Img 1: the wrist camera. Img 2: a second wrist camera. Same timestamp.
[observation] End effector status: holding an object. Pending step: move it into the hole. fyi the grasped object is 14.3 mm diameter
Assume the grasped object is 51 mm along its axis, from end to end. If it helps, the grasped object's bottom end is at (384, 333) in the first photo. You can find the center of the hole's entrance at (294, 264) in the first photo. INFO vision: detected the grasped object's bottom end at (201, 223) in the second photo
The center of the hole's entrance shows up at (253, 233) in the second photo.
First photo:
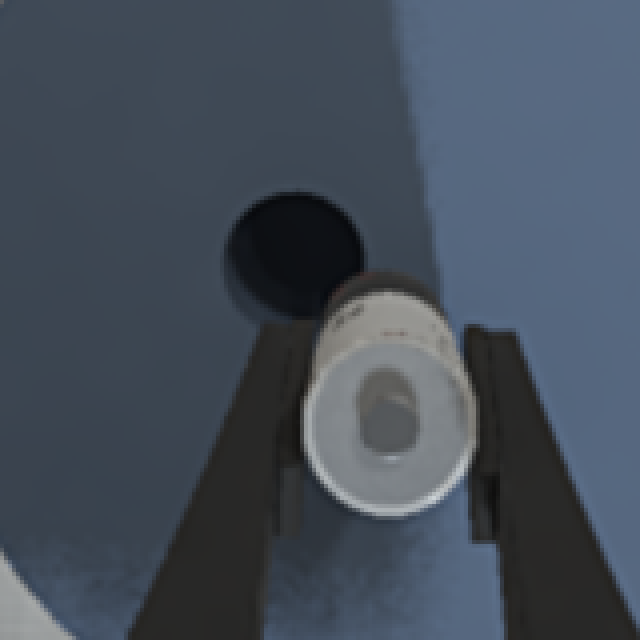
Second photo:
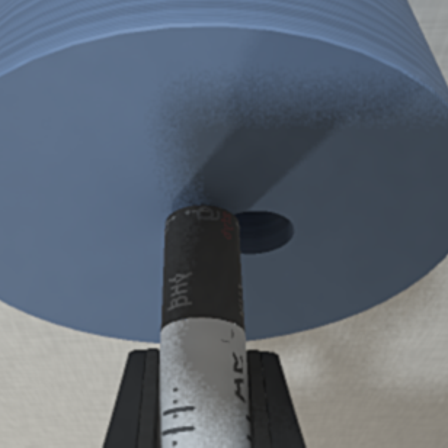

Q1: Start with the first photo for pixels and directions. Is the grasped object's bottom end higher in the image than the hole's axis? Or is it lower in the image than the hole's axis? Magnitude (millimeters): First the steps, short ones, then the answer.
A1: Tip at (384, 333), hole at (294, 264)
Gap along the axis ≈ 1.9 mm
Pushed straight in, it lands at (385, 330)
Its miss has a component of 66.6 px toward the bottom of the picture
Scale that way ≈ 9.0 px/mm
Offset = 66.6 / 9.0 = 7.4 mm
Final answer: lower, 7.4 mm

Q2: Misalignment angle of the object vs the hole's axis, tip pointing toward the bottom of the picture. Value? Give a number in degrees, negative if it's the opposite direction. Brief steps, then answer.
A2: Tip at (384, 333)
50 mm back along its center line: (390, 425)
If it were straight, that would be at (372, 441)
The difference has a component of 16.1 px toward the top of the picture
At about 12.59 px/mm, that's 16.1 / 12.59 = 1.3 mm
Its rear end leans asin(1.3 / 50) = 1° that way, so its tip points toward the bottom of the picture
Final answer: 1

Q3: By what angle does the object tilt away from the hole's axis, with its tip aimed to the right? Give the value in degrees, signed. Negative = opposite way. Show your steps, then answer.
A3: Tip at (384, 333)
50 mm back along its center line: (390, 425)
If it were straight, that would be at (372, 441)
The difference has a component of 17.5 px to the right
At about 12.23 px/mm, that's 17.5 / 12.23 = 1.4 mm
Its rear end leans asin(1.4 / 50) = 2° that way, so its tip points to the left
Final answer: -2

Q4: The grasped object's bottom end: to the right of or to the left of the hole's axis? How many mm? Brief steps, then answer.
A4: Tip at (384, 333), hole at (294, 264)
Gap along the axis ≈ 1.9 mm
Pushed straight in, it lands at (385, 330)
Its miss has a component of 91.4 px to the right
Scale that way ≈ 8.81 px/mm
Offset = 91.4 / 8.81 = 10.4 mm
Final answer: right, 10.4 mm
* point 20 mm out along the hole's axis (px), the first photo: (279, 290)
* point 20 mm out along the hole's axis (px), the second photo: (264, 329)
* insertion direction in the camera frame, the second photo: [0.01, -0.71, 0.70]
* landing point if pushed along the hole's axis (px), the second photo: (201, 215)

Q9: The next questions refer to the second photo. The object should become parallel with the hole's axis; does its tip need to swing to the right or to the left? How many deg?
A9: left, 2°

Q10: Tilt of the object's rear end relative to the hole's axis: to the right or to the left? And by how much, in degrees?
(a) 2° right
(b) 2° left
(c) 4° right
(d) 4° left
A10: b

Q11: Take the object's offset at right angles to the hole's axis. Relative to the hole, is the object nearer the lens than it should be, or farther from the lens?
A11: Nearer
